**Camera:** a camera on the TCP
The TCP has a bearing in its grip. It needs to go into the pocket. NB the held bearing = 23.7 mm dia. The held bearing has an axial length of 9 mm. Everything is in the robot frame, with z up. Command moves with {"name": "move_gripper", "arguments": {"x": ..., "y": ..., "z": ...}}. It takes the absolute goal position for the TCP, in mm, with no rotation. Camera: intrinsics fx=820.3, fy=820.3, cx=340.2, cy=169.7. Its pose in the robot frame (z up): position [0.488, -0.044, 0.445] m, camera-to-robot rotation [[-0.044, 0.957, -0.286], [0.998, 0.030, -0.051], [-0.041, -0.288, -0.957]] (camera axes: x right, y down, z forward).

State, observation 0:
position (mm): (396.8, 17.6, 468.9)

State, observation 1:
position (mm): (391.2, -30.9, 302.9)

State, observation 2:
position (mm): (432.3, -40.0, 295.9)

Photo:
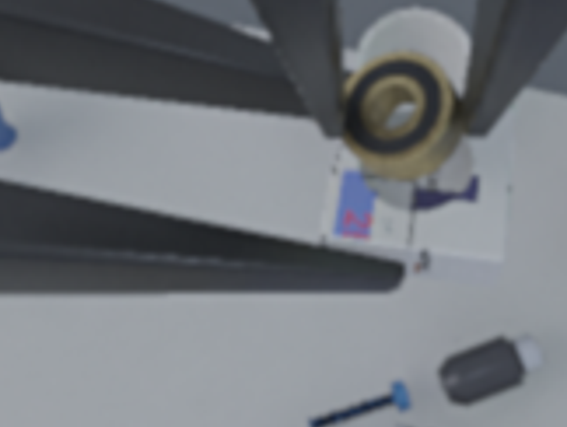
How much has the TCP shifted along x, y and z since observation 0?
(35.5, -57.6, -173.0)
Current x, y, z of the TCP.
(432.3, -40.0, 295.9)
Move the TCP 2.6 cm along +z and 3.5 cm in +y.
{"name": "move_gripper", "arguments": {"x": 432.3, "y": -5.0, "z": 321.9}}
